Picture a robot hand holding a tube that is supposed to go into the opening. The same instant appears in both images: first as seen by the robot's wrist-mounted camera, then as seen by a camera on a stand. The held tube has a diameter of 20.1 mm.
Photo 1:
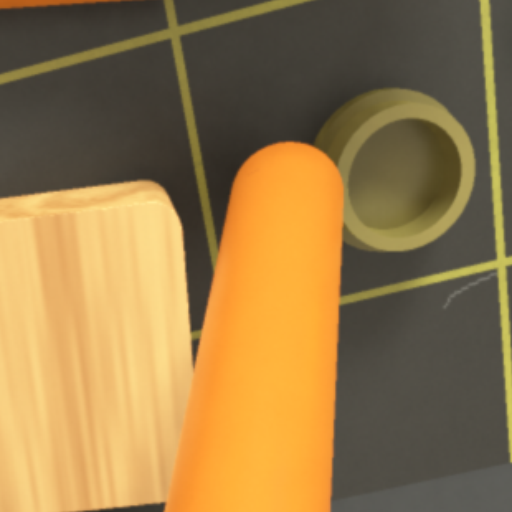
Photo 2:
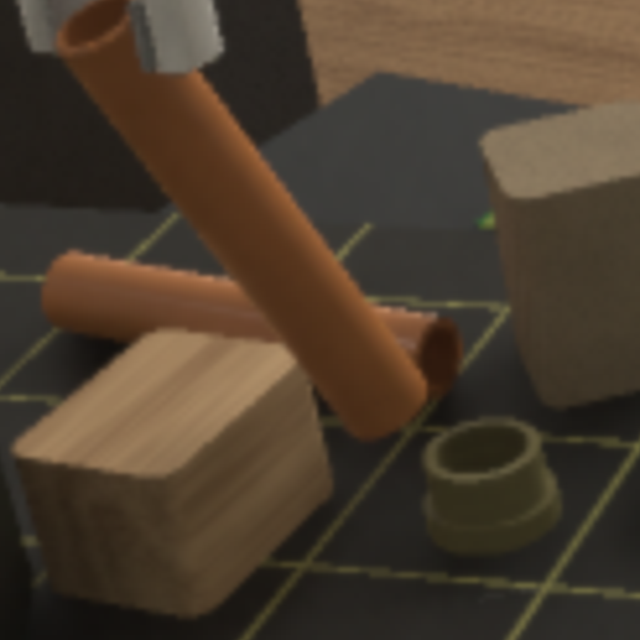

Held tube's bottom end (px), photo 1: x=286, y=197
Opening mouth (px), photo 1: x=404, y=179
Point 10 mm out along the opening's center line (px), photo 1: x=419, y=185
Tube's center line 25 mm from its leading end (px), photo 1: x=278, y=265
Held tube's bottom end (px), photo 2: x=388, y=406
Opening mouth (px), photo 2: x=481, y=449
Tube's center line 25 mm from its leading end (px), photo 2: x=330, y=329
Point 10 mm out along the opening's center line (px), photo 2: x=474, y=410
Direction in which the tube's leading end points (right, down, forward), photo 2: [0.37, 0.70, 0.61]
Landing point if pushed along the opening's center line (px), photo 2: x=394, y=434
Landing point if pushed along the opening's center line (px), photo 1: x=280, y=192
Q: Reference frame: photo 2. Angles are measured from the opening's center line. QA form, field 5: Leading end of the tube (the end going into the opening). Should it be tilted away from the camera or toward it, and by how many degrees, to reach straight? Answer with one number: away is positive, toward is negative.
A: -7°
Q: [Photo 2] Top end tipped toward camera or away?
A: toward
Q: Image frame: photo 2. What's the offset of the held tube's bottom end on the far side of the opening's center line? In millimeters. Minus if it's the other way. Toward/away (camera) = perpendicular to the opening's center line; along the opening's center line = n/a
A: +14.1
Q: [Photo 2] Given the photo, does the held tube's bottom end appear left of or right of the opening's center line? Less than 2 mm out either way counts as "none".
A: Left
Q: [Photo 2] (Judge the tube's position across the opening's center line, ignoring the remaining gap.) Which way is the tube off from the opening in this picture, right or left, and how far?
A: Left, 18.3 mm
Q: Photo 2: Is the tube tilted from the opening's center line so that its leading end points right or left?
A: Right
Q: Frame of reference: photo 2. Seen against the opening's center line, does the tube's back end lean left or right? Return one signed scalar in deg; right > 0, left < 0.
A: -20
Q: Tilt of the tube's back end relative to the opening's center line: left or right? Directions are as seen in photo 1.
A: Left
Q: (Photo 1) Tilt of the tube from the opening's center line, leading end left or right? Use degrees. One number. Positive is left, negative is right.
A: -10
